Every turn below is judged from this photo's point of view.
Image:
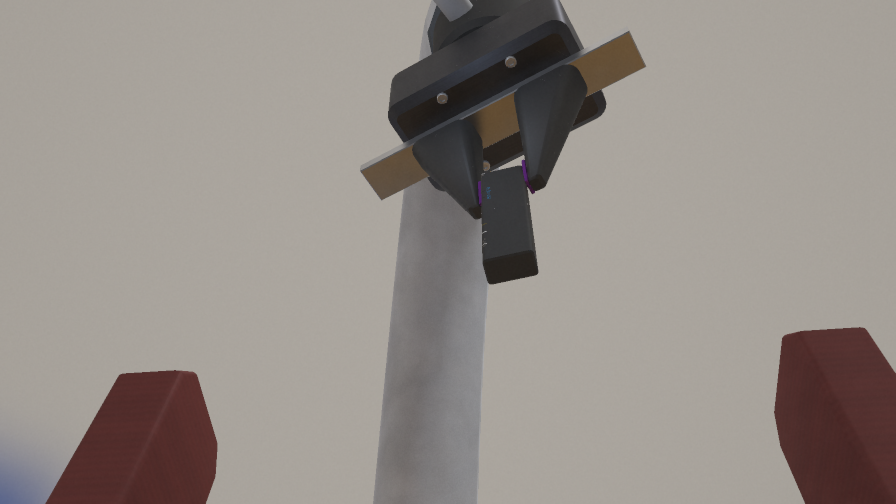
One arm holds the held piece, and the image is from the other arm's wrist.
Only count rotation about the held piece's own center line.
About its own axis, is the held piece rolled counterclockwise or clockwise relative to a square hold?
Clockwise
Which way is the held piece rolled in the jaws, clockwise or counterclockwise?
Clockwise
